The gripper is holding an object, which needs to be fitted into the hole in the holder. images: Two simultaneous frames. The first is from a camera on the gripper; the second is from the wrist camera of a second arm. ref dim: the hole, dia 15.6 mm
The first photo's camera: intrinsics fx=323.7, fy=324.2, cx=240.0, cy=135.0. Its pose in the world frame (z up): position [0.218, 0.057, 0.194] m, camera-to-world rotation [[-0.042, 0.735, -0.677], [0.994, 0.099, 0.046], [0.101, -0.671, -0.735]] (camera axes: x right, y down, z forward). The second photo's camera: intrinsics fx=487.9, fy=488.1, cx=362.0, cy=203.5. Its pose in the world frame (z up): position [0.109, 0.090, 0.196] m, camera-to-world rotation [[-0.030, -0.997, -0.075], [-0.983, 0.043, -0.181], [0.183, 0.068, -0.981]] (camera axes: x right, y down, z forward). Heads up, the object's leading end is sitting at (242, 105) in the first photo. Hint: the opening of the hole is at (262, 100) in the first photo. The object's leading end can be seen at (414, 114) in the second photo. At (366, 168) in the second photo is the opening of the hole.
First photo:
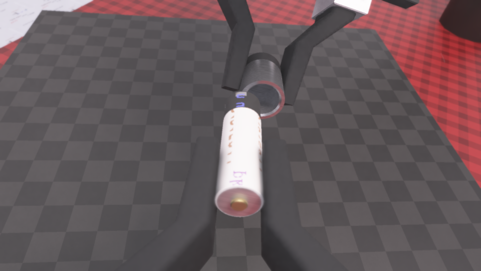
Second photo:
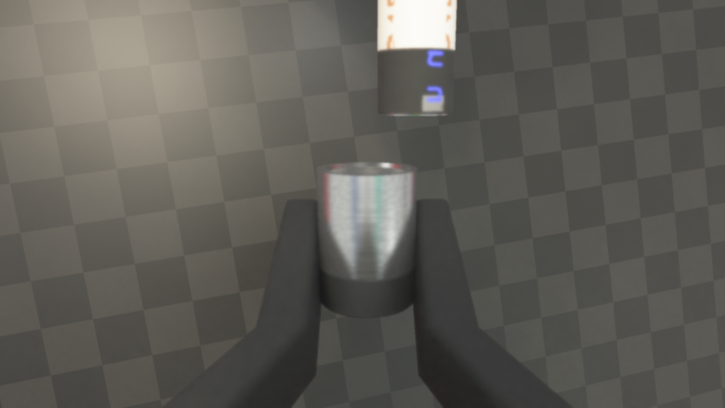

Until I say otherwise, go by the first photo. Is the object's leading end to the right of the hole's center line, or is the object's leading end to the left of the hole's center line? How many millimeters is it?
8.2 mm left
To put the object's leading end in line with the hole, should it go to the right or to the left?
Right
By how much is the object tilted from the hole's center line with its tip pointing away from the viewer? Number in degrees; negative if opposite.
0.0
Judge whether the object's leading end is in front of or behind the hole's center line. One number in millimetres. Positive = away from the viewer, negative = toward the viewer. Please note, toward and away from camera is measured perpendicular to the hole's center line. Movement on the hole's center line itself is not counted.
-4.5
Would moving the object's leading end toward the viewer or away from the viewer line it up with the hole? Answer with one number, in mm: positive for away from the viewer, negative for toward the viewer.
+4.5
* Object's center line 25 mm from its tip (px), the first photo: (241, 145)
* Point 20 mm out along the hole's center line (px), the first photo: (263, 128)
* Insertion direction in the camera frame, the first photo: [0.03, -0.63, 0.77]
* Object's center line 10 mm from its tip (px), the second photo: (415, 60)
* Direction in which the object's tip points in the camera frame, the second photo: [0.00, 0.98, 0.21]
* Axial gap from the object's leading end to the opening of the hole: 10.6 mm
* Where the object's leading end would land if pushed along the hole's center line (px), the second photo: (413, 169)
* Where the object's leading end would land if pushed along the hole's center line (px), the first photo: (243, 92)
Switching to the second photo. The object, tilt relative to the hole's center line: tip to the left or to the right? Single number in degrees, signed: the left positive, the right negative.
0.0
